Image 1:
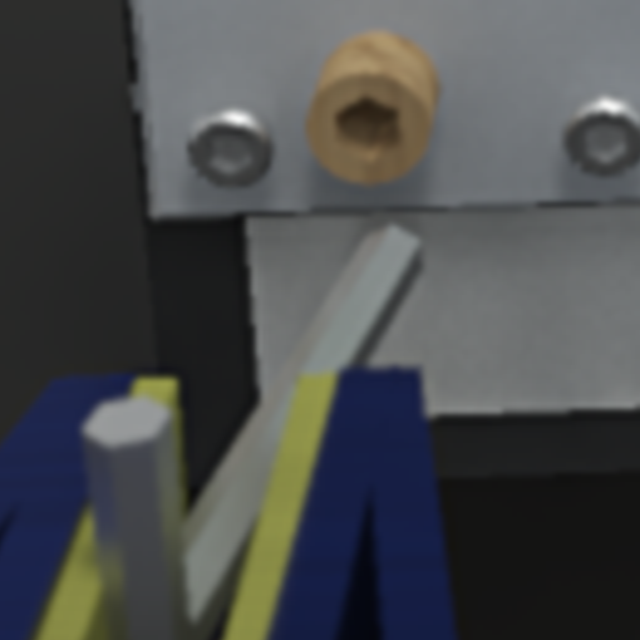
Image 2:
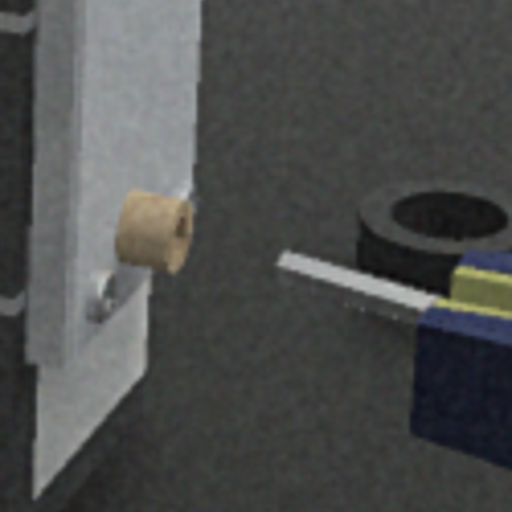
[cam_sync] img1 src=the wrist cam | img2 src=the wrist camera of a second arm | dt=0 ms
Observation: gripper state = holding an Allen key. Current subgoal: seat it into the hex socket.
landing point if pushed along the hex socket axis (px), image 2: [188, 248]
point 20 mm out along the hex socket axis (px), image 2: [377, 274]
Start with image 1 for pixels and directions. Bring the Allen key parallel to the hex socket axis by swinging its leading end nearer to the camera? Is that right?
no
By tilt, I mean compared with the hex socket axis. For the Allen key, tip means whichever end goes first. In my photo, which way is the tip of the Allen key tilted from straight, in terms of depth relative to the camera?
Toward the camera
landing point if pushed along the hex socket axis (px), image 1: [416, 164]
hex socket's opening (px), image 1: [368, 128]
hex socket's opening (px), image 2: [179, 236]
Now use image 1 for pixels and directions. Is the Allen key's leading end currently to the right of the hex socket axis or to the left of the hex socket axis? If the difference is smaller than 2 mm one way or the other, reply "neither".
right
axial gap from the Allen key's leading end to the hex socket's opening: 10 mm
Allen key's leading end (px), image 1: [395, 251]
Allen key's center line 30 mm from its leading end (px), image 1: [178, 608]
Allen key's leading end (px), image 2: [282, 267]
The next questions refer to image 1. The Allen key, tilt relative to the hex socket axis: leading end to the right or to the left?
right
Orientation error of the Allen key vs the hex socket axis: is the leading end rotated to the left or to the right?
right
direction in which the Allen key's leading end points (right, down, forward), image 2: [-0.86, -0.20, 0.47]
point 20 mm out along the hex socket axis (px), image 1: [316, 315]
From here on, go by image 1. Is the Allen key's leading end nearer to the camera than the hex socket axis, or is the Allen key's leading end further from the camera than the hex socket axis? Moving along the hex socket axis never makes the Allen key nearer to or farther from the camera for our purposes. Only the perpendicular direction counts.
further
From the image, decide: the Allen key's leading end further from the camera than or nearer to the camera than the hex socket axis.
further
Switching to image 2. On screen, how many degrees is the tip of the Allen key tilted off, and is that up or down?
5.3°, up
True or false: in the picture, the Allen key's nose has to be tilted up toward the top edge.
False
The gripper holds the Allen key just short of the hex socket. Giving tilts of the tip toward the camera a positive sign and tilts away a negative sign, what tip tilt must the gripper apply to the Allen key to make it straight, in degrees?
+10.1°
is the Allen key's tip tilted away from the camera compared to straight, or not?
yes
